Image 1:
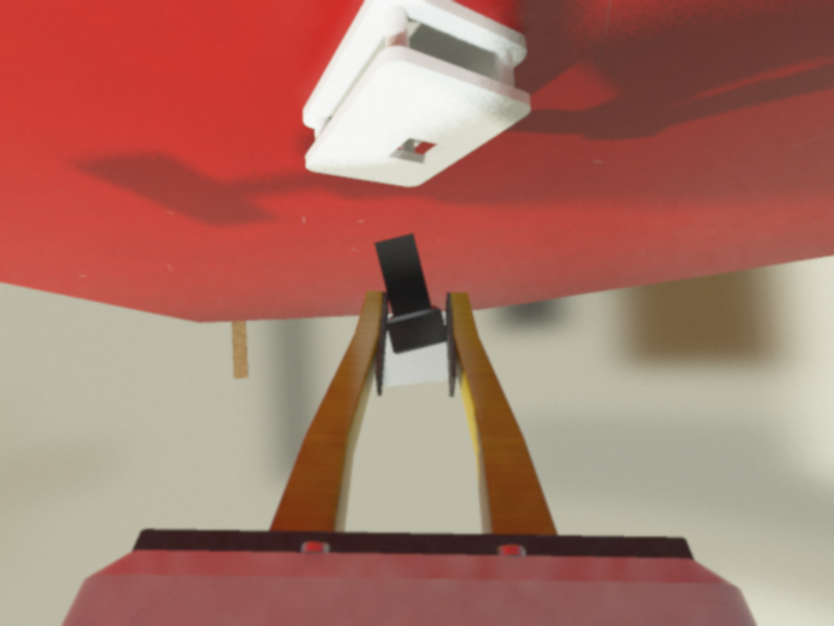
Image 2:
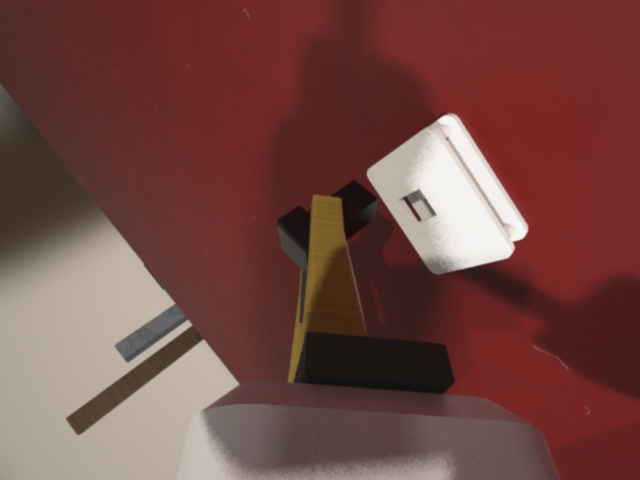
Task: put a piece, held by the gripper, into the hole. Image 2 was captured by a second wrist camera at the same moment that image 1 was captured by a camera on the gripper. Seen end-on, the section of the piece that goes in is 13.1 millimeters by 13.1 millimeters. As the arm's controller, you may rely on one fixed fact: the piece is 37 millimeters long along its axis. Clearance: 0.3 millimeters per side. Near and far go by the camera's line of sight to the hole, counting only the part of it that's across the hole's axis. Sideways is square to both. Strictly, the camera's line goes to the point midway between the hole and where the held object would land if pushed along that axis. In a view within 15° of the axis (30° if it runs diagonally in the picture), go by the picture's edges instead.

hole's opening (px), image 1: [417, 151]
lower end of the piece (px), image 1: [394, 240]
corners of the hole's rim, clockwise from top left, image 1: [386, 156], [409, 137], [448, 146], [424, 164]
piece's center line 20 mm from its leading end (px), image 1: [409, 298]
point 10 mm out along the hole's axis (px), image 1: [419, 184]
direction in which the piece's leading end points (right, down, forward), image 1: [-0.24, -0.97, -0.06]
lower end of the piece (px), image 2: [364, 199]
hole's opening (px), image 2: [417, 207]
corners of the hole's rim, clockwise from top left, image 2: [398, 199], [419, 188], [437, 215], [414, 224]
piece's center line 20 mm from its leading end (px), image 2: [327, 226]
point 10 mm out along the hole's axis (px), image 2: [404, 218]
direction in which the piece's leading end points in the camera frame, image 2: [0.76, -0.55, 0.35]
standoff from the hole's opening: 23.4 mm
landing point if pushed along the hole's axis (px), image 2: [397, 175]
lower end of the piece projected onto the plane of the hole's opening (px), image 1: [390, 171]

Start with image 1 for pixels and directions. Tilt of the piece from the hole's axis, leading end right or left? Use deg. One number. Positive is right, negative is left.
-10.6

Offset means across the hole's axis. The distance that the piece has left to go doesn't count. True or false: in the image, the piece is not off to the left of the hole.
False

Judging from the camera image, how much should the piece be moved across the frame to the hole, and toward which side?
9.0 mm toward the right

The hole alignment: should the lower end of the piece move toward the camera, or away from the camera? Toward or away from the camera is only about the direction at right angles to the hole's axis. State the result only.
toward

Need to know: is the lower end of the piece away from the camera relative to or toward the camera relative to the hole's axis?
away

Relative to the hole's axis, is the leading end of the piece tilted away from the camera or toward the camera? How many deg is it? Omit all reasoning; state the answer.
6.2° toward

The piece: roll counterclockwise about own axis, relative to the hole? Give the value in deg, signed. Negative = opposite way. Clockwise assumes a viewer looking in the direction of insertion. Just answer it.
+31.5

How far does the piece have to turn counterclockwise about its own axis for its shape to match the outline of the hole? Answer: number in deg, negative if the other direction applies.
-31.5
